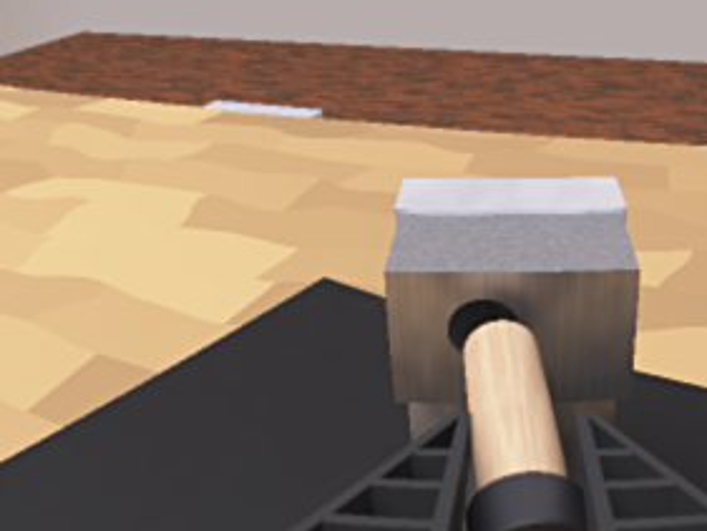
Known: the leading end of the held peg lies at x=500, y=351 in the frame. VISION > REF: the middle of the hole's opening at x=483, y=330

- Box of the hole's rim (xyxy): [447, 299, 520, 360]
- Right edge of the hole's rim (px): x=520, y=331
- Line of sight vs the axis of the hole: 32°
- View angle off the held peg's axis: 34°
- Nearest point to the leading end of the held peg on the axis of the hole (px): x=483, y=350
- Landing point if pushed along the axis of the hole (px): x=500, y=332

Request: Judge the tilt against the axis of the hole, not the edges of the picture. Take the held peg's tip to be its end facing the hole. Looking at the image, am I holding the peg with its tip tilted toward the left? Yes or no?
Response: Yes

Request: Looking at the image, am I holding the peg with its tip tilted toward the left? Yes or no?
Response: Yes

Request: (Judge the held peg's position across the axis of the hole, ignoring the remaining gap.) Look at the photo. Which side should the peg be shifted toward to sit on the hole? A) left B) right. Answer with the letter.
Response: A

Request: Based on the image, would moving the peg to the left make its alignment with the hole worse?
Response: No

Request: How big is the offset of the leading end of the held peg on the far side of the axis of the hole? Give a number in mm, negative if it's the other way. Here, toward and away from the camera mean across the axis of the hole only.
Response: +0.5
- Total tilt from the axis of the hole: 5°
